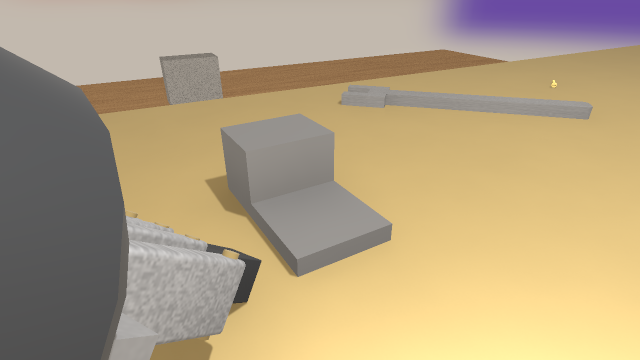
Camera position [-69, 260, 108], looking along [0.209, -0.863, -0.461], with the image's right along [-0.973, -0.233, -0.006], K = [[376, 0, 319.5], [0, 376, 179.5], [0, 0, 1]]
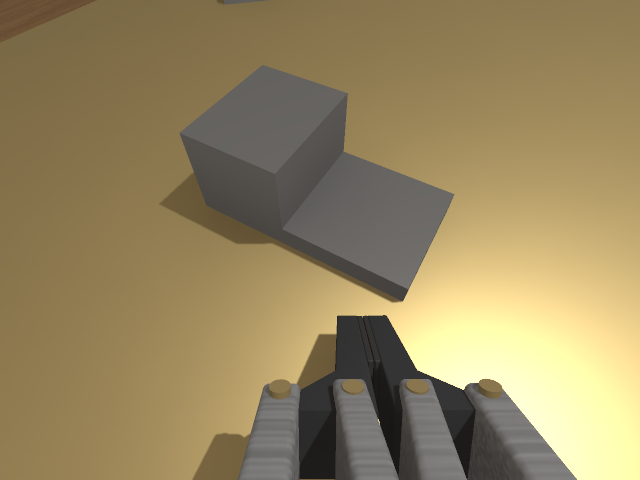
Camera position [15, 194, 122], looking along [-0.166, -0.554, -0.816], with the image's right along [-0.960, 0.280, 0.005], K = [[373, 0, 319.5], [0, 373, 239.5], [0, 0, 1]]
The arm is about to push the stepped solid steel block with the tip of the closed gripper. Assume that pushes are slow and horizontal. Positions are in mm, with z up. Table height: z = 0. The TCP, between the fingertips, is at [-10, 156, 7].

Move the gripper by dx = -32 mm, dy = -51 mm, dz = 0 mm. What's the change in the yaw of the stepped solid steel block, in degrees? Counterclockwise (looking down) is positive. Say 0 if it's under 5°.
35

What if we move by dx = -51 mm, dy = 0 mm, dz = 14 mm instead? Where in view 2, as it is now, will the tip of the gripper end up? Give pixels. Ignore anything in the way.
[521, 278]
